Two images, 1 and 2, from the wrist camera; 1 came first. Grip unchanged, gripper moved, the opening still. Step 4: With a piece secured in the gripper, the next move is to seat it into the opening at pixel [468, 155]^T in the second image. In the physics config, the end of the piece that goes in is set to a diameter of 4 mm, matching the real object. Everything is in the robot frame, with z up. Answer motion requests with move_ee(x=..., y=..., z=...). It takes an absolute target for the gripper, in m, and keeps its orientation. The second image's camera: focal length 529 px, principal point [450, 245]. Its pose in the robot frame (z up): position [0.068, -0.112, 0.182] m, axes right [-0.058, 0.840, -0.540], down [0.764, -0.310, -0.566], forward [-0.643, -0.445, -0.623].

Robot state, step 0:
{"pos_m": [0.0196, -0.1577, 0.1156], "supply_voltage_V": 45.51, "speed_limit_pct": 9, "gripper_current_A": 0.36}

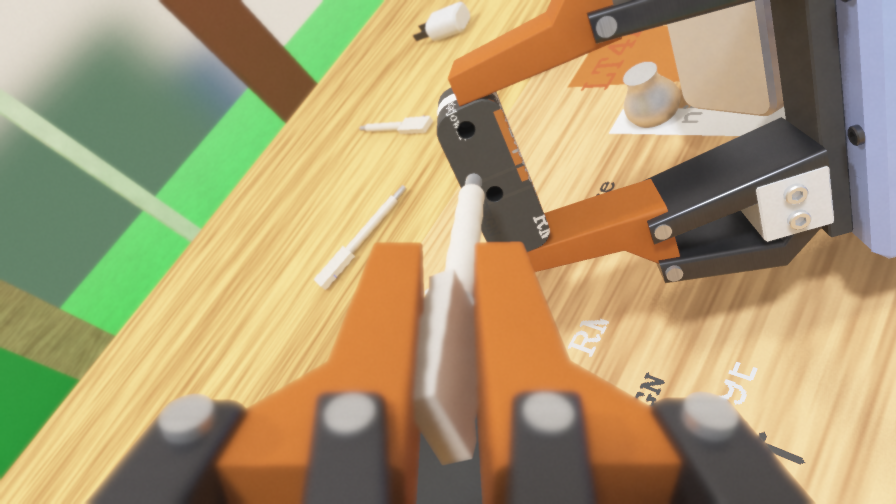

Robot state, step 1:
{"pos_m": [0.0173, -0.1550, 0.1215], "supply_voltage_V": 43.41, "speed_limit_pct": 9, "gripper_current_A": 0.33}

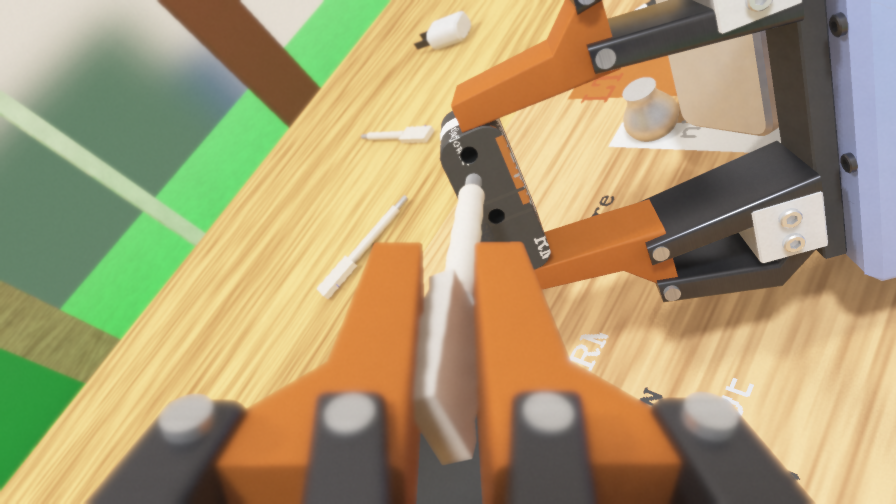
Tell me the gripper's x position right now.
0.0173
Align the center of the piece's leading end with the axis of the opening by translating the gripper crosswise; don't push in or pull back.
move_ee(x=0.0162, y=-0.1542, z=0.1246)
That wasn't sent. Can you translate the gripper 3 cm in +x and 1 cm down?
move_ee(x=0.0473, y=-0.1550, z=0.1115)
